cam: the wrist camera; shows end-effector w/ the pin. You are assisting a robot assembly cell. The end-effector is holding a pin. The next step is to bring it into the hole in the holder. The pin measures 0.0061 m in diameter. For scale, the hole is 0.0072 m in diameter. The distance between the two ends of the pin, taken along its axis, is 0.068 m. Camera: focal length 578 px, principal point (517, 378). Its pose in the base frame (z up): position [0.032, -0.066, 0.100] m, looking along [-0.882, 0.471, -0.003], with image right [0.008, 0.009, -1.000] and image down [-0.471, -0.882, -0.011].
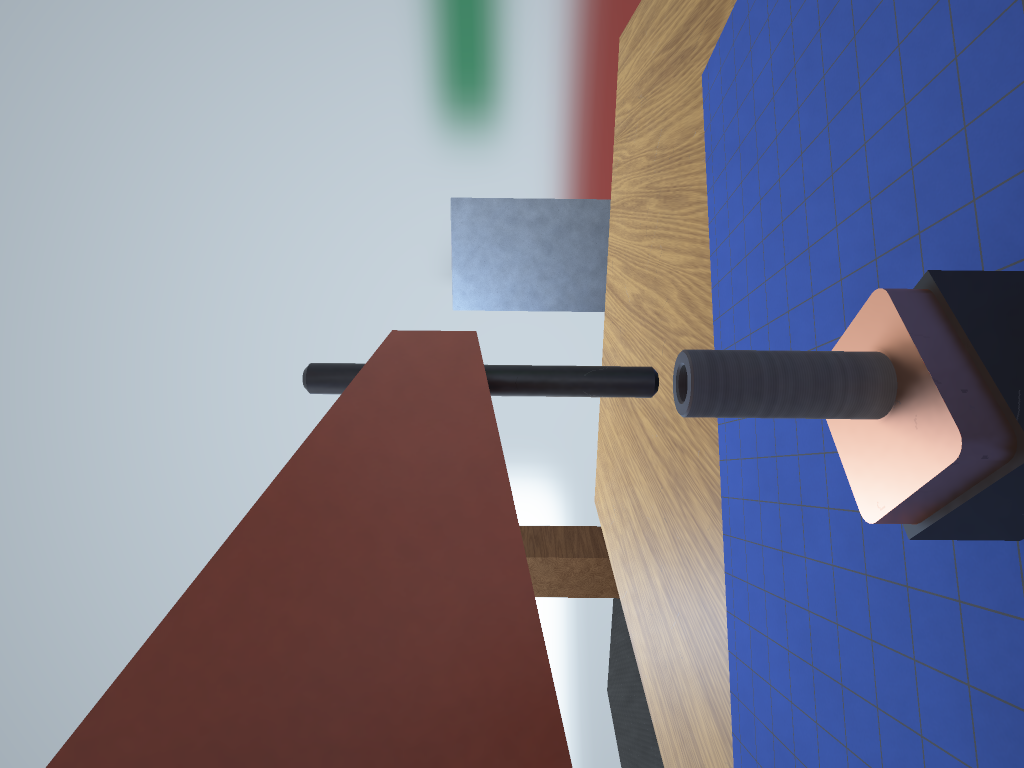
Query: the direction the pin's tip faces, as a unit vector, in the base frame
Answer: [0.00, 0.00, -1.00]
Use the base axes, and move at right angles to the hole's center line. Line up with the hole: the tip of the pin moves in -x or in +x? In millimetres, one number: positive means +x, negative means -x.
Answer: -0.3
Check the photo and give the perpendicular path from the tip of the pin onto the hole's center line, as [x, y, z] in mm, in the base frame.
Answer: [-0.3, 0.0, 0.0]
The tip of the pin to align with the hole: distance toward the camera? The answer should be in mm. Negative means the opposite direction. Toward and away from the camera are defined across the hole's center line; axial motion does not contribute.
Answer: -0.3
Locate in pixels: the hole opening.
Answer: (681, 383)
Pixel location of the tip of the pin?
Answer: (656, 382)
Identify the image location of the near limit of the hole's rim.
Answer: (686, 383)
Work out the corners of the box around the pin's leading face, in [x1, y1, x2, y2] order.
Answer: [653, 371, 659, 392]
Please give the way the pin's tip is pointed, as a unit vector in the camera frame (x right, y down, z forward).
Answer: [1.00, 0.01, 0.00]
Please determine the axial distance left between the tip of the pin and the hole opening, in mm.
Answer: 4.9 mm
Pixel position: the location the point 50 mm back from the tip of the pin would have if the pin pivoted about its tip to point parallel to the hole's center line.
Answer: (397, 379)
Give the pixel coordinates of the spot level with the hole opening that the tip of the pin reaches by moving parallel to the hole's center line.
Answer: (681, 382)
